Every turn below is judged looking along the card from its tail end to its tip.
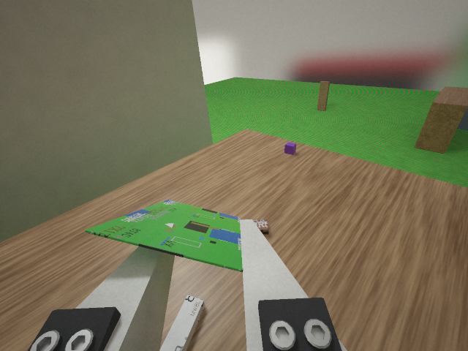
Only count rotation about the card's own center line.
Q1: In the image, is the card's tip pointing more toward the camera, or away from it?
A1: away
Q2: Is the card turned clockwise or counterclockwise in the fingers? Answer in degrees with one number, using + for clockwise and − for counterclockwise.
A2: 17
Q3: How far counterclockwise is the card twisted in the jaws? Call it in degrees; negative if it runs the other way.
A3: -17
